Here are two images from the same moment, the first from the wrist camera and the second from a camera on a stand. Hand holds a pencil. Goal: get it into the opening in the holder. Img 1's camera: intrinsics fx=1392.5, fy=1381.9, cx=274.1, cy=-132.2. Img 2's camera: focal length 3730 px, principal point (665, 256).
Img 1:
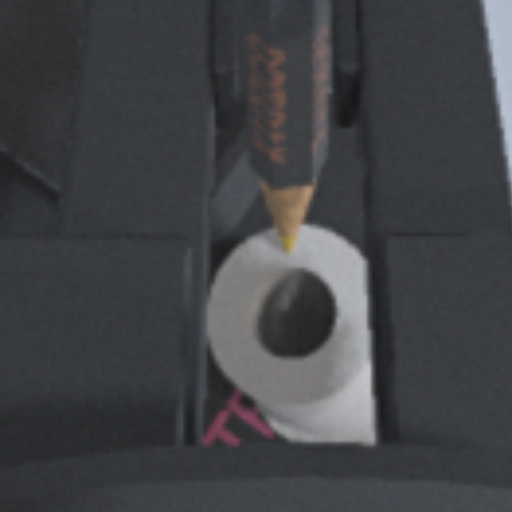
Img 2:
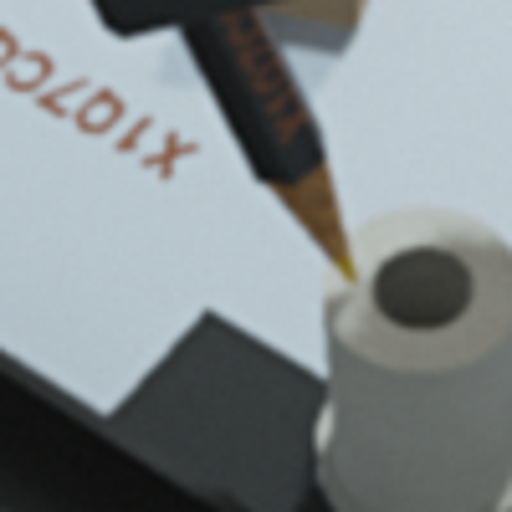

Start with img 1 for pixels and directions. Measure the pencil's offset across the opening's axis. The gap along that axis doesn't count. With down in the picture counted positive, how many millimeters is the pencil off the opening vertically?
-8 mm
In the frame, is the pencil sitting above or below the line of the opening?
Above
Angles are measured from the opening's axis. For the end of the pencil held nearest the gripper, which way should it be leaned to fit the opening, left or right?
left
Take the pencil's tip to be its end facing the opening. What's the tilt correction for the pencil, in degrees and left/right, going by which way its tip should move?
10° right
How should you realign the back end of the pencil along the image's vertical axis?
Tilt it down
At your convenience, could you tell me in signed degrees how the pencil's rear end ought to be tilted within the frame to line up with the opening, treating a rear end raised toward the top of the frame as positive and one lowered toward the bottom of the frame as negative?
-19°
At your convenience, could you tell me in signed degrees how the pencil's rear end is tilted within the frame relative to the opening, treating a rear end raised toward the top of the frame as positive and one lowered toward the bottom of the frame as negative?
+19°
